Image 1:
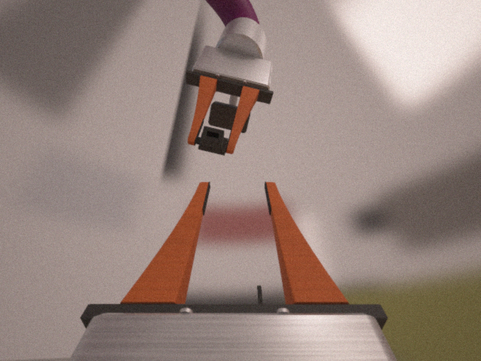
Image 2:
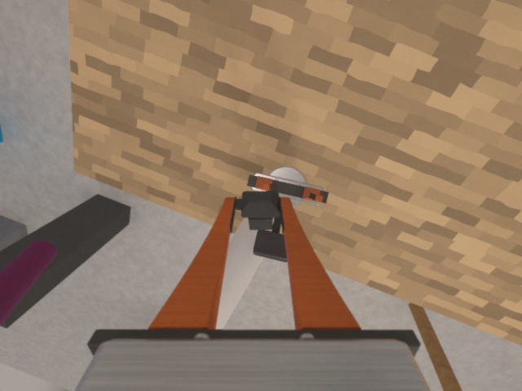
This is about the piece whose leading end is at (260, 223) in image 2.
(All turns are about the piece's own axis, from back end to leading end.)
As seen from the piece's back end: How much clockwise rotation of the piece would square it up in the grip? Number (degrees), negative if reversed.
0
